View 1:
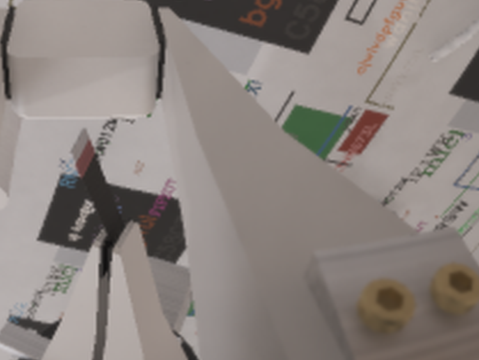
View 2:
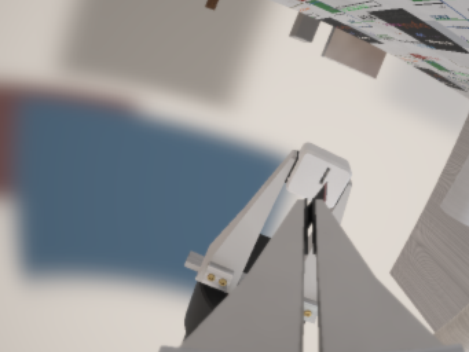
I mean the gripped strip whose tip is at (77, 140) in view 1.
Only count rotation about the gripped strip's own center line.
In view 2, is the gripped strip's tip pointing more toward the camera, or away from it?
Away
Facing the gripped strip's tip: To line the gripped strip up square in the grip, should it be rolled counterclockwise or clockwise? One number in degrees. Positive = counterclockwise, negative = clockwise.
-3
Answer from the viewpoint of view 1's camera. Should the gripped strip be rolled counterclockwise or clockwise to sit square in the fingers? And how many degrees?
Clockwise, 3 degrees
